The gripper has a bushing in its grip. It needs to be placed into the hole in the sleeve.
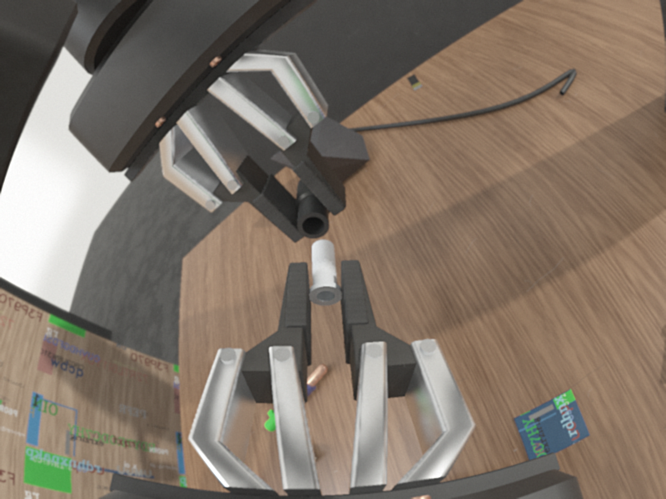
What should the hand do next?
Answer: Tilt the bushing's tail end 7° toward the camera, pivoting on its tip. Shift the bushing 4 mm left and 3 mm toward the camera. Then slide it straight in.
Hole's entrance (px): (313, 226)
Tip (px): (323, 247)
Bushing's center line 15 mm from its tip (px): (324, 276)
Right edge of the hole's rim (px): (324, 225)
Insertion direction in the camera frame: [-0.05, -0.63, 0.78]
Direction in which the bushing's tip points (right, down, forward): [-0.06, -0.72, 0.69]
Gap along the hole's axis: 12 mm
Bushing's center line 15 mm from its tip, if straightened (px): (324, 272)
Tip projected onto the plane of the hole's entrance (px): (322, 231)
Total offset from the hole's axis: 5 mm
